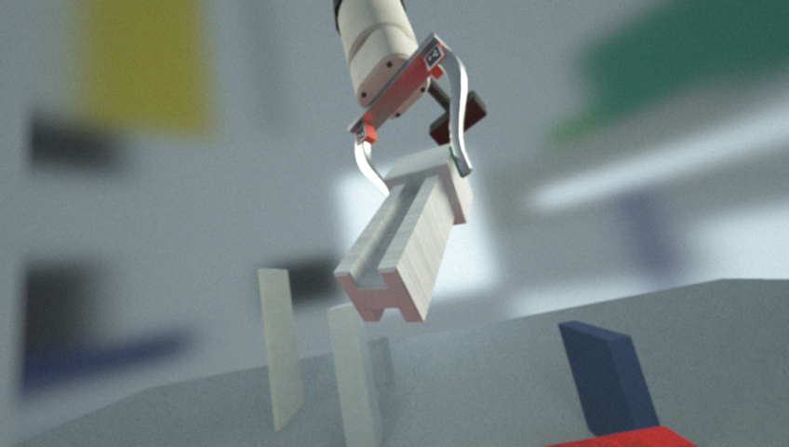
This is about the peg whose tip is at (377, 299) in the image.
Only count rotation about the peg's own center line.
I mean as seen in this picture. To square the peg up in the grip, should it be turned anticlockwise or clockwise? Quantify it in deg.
anticlockwise, 21.7°
